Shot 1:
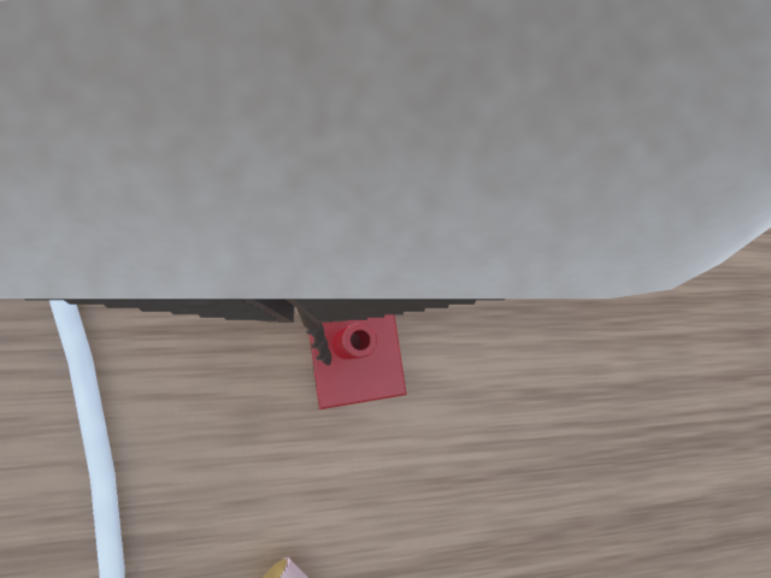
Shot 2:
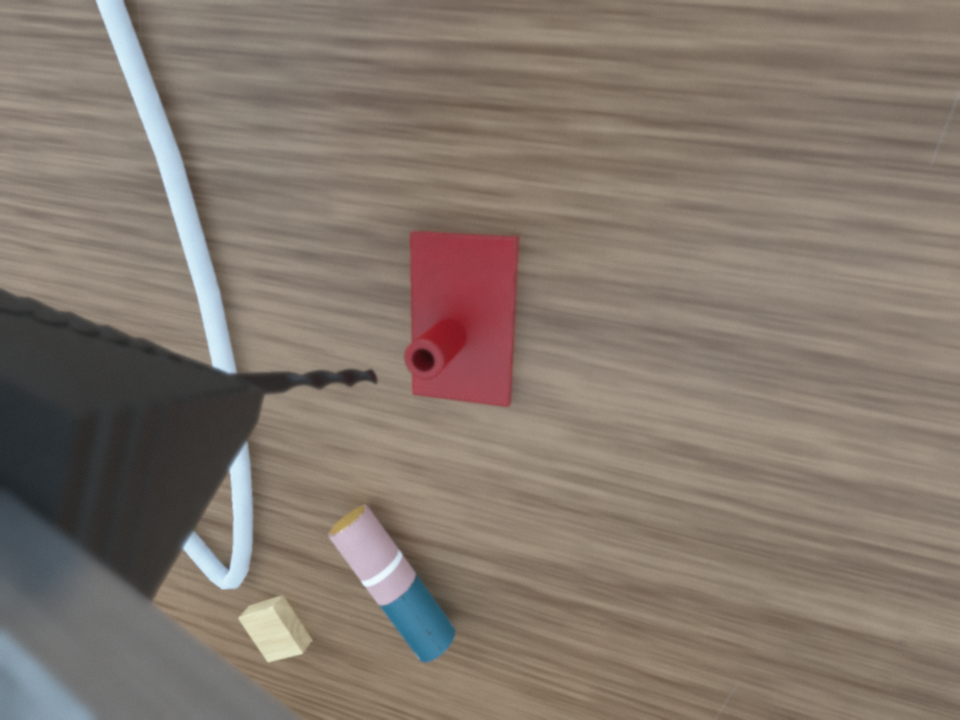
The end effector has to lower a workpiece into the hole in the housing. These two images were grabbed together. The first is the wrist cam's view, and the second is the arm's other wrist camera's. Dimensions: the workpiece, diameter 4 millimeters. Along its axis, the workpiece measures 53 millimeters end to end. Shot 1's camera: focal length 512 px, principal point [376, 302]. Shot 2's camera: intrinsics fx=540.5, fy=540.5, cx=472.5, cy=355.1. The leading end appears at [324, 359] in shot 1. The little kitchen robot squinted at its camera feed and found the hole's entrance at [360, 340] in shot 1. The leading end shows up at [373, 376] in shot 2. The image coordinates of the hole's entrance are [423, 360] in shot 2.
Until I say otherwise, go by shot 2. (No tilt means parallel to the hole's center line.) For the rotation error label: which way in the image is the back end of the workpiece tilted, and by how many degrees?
Left, 10°

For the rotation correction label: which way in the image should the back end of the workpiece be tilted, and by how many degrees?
Right, 10°

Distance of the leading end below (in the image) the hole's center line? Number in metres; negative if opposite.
0.004

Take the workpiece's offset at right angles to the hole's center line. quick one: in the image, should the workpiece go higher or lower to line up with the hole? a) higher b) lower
a

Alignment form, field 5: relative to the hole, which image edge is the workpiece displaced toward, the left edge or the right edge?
Left edge

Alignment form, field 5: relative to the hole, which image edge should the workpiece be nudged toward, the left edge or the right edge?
Right edge

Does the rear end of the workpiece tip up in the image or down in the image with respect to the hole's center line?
up

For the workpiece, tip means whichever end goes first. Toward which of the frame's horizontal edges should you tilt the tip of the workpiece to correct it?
Toward the top edge

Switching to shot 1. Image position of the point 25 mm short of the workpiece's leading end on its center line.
[314, 327]

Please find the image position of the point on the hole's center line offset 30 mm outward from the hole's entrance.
[388, 331]

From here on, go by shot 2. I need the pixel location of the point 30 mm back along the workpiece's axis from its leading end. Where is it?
[276, 382]

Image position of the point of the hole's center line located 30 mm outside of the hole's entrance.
[365, 412]

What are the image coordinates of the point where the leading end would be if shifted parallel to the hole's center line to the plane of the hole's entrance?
[380, 371]

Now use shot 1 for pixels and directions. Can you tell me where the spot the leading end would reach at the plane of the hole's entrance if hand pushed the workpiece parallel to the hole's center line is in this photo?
[323, 360]

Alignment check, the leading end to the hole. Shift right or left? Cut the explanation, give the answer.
right

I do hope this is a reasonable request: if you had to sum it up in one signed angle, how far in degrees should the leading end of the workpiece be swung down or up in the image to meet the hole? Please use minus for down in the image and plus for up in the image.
+15°
